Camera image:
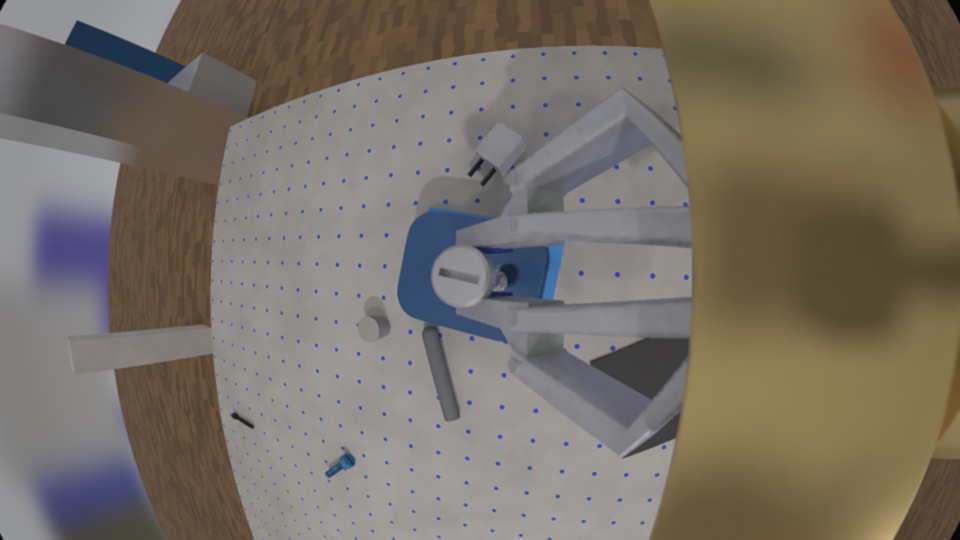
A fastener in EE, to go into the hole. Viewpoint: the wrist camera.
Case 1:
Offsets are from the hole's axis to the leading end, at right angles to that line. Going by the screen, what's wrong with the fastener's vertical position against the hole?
It's low
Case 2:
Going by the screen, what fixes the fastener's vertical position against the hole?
Bring it higher
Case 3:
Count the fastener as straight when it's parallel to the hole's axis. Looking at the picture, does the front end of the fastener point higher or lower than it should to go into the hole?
lower
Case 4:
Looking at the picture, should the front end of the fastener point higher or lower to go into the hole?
higher
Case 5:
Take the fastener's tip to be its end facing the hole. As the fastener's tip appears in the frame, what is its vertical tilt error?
Tip tilted down
